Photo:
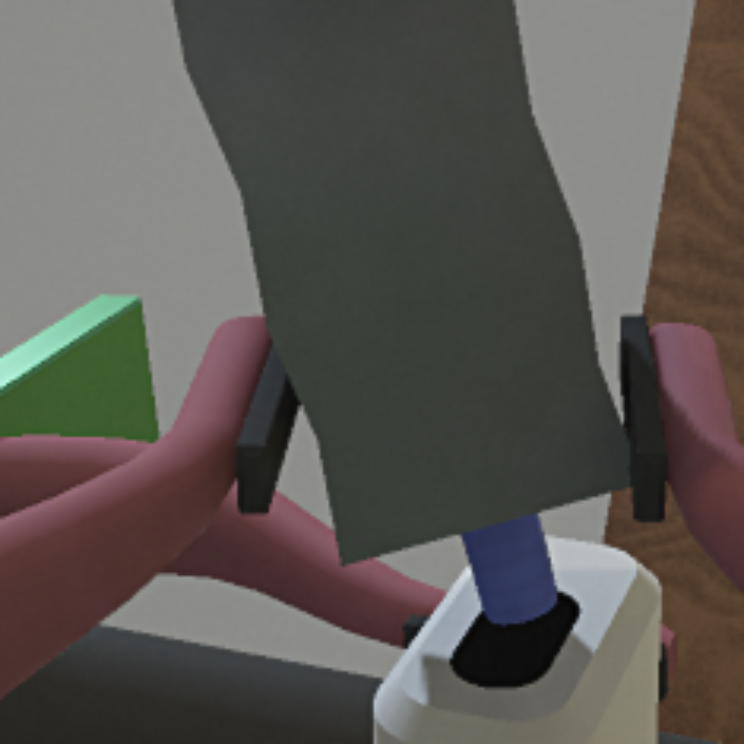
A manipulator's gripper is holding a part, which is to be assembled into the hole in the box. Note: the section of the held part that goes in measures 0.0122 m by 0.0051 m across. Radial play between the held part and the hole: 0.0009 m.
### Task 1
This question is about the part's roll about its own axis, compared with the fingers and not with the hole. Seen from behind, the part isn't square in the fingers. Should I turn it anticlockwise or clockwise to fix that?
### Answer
clockwise
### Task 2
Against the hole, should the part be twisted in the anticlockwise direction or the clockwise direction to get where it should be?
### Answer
clockwise
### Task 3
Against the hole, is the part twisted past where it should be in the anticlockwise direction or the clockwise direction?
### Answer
anticlockwise
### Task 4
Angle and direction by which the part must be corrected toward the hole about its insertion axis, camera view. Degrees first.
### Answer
23° clockwise
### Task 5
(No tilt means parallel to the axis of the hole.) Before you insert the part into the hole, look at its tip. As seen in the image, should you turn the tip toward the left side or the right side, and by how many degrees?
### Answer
The left side, 15 degrees
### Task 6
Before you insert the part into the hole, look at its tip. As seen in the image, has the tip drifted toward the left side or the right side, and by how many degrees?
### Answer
The right side, 15 degrees
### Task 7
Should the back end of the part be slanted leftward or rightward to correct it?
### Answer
It should be slanted rightward.
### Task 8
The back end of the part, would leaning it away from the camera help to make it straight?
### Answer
No
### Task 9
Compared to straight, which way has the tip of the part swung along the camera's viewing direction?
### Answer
Toward the camera
